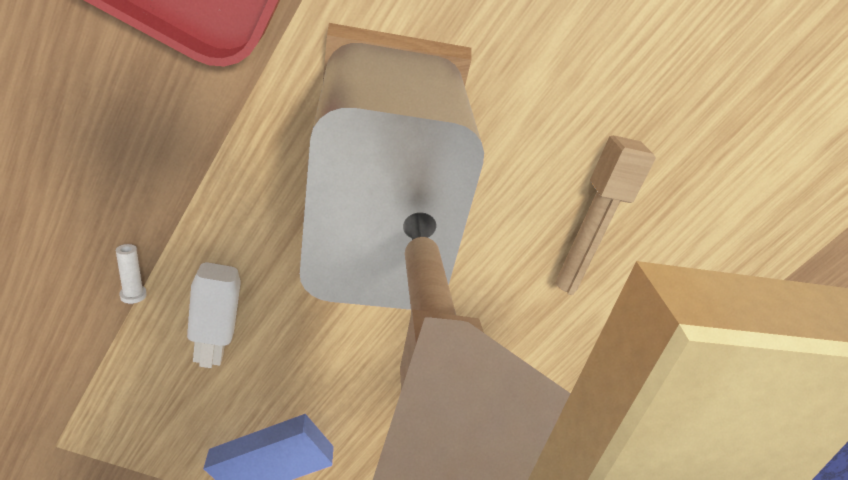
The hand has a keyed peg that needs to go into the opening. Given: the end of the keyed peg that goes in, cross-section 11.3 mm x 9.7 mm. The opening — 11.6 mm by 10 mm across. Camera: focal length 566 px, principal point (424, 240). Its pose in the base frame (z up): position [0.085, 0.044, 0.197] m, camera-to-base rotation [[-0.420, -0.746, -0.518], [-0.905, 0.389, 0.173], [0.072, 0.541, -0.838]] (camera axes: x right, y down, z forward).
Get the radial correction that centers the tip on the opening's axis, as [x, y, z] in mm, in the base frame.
[-0.1, 0.0, 0.0]
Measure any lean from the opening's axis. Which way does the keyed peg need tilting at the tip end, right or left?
Right
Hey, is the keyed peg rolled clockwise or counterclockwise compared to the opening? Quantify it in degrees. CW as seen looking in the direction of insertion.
1.1 degrees clockwise
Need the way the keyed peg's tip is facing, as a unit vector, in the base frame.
[-0.18, 0.09, -0.98]
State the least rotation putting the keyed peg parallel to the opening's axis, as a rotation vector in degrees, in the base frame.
[-7, -14, 0]
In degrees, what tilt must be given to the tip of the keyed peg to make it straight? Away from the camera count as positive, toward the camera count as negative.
-15.4°
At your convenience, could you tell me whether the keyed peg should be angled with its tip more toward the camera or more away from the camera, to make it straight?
Toward
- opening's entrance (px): (419, 226)
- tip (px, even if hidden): (421, 252)
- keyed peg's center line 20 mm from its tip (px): (427, 283)
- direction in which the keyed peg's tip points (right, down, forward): [-0.08, -0.36, 0.93]
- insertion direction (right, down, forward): [-0.06, -0.60, 0.80]
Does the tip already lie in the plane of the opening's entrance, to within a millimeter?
no
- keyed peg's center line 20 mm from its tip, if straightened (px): (426, 301)
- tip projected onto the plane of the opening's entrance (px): (419, 226)
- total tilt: 15.5 degrees
